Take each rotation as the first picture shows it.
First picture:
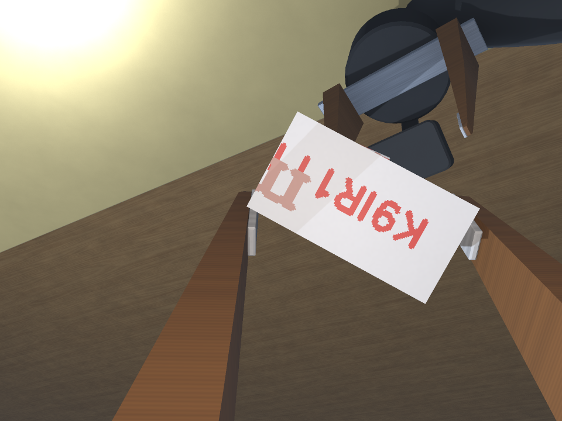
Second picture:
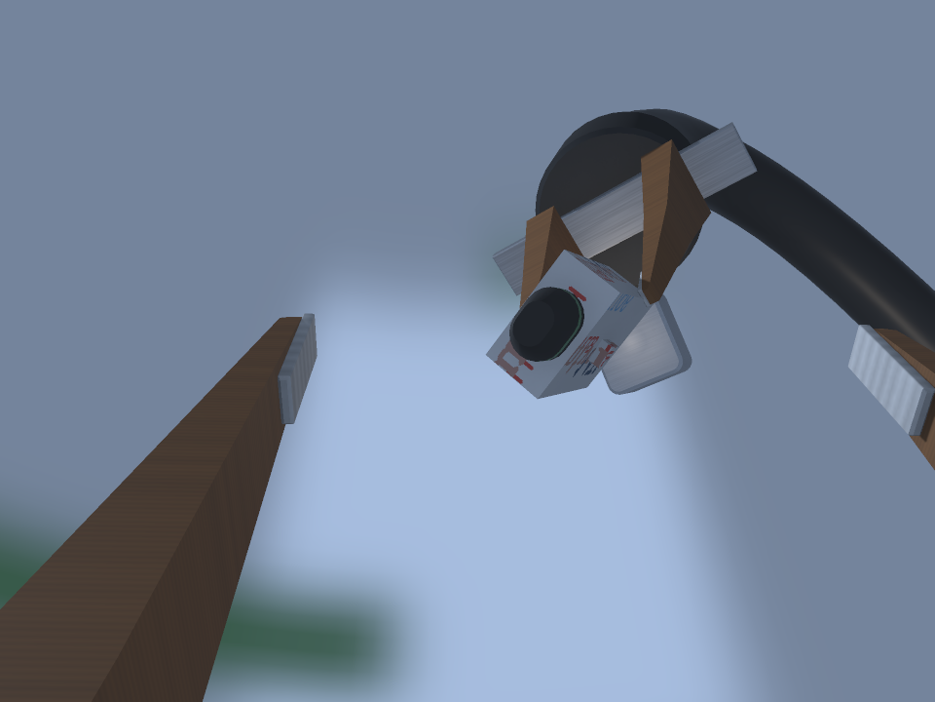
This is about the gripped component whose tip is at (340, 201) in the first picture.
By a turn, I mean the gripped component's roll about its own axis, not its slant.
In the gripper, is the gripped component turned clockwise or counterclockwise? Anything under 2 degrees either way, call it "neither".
Clockwise
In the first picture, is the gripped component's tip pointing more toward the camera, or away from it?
Away
